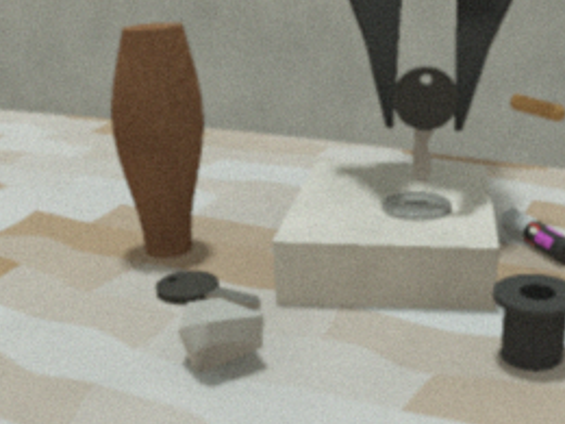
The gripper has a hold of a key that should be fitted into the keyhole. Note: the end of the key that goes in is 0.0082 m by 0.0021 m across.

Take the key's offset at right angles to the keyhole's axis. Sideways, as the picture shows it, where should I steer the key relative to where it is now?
Further left
